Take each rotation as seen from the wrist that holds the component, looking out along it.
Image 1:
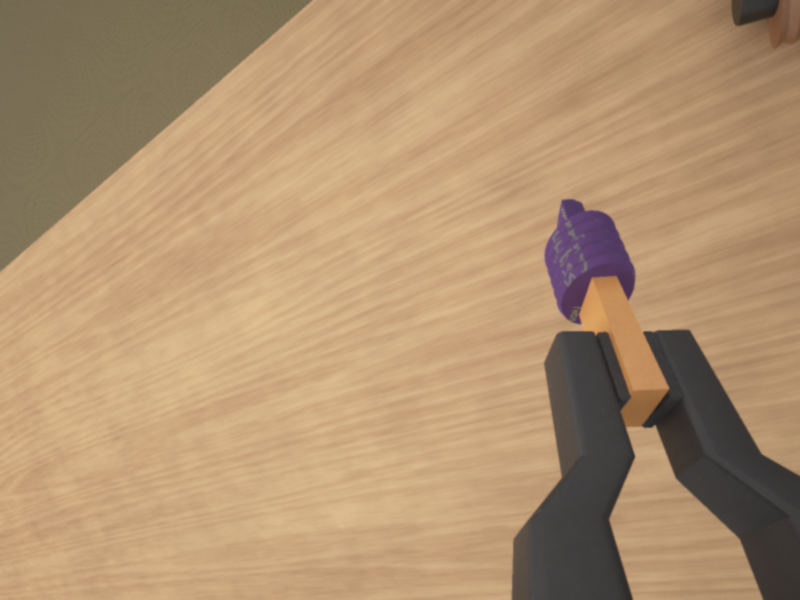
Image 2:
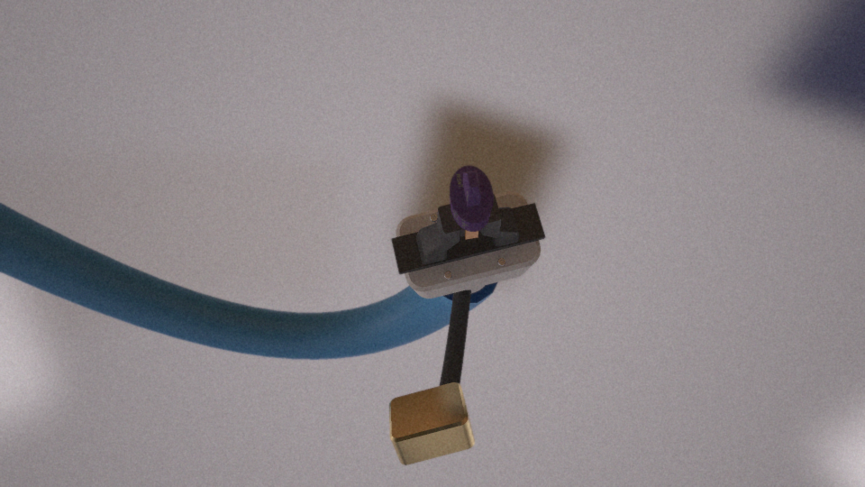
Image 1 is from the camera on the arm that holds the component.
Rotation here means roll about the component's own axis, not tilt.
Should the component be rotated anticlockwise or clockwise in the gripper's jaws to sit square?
Clockwise
